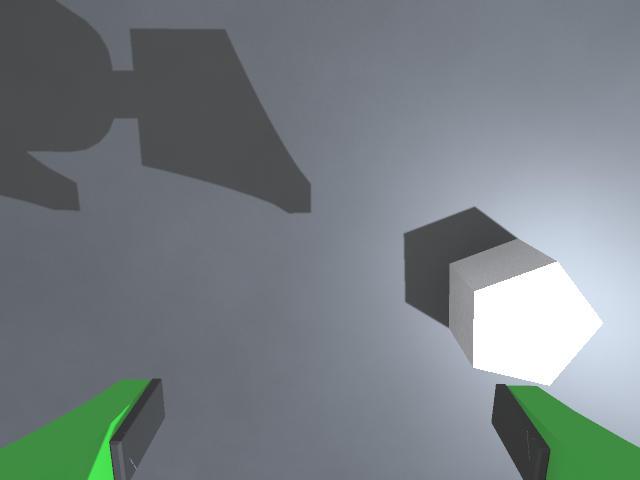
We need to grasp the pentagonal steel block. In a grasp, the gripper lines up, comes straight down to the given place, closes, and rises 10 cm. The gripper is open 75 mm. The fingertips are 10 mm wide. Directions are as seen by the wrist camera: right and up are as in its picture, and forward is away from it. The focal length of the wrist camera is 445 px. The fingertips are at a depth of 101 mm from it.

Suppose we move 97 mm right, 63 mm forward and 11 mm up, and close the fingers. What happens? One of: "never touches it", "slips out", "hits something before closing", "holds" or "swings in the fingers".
hits something before closing
